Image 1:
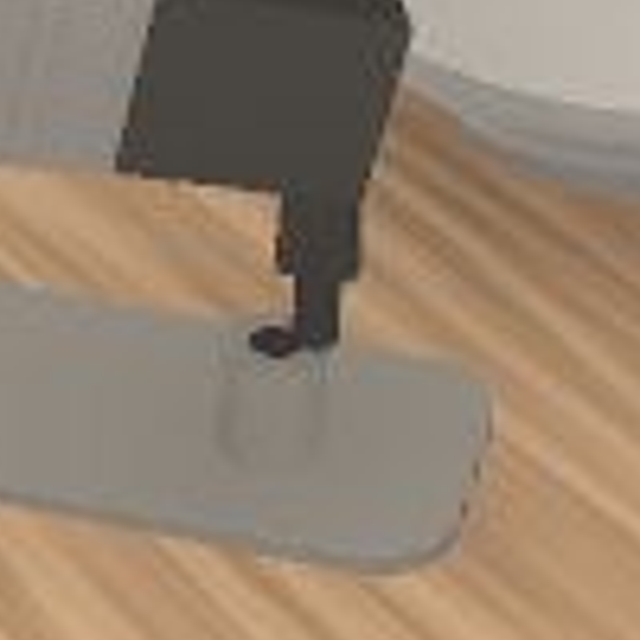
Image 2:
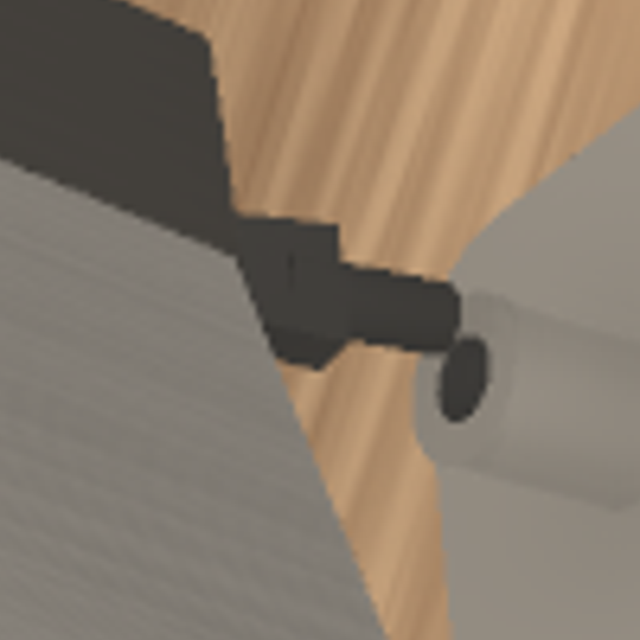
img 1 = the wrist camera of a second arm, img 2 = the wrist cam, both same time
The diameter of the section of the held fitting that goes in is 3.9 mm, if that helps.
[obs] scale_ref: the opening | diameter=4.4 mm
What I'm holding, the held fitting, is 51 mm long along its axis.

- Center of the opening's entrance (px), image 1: (275, 341)
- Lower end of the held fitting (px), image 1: (315, 340)
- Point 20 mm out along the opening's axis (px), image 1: (284, 133)
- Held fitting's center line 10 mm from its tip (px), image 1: (319, 231)
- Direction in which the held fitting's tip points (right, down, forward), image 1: [-0.02, 0.91, 0.42]
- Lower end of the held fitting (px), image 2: (443, 319)
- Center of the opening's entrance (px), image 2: (463, 378)
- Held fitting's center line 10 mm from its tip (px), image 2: (268, 286)
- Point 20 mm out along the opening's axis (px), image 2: (122, 280)
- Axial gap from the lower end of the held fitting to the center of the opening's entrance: 1 mm
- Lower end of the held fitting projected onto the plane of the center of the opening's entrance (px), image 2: (455, 322)
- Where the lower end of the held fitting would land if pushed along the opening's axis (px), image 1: (315, 347)

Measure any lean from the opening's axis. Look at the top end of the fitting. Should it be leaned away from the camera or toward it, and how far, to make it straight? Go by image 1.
Toward the camera, 6.2 degrees

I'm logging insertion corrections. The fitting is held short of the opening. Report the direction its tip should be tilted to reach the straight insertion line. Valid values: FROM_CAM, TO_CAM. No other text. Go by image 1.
FROM_CAM

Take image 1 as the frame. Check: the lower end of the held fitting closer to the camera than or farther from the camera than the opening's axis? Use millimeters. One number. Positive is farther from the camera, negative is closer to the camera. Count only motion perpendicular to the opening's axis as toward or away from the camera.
-1

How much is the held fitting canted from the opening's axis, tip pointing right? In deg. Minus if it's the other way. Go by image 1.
+0.7
